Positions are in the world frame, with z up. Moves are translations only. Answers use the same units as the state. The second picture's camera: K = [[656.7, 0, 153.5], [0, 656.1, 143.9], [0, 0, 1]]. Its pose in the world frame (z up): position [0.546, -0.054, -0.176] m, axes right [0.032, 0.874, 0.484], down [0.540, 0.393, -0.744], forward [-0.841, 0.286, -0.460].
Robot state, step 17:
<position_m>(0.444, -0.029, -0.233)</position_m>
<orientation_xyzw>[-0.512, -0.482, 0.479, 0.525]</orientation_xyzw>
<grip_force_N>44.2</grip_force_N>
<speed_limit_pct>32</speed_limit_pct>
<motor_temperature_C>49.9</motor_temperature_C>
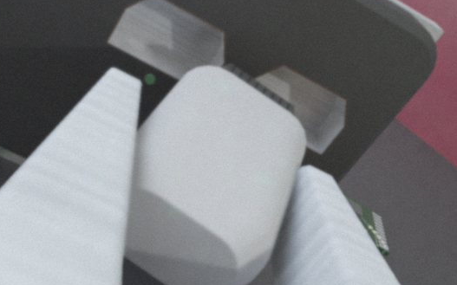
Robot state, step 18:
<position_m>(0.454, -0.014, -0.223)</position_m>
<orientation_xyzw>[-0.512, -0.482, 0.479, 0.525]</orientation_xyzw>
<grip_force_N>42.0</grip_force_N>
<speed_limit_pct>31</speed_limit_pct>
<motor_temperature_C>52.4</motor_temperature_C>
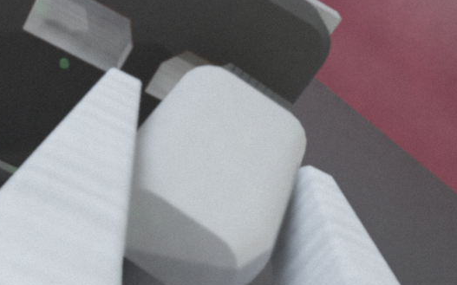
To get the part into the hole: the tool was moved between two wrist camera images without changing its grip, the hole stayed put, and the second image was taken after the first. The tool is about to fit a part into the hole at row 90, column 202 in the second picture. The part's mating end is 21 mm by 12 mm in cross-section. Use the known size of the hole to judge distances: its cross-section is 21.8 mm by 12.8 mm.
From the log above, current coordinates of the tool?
(0.454, -0.014, -0.223)
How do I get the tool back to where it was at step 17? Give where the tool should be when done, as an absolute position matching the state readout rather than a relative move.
(0.444, -0.029, -0.233)
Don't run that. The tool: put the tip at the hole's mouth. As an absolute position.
(0.440, -0.019, -0.230)
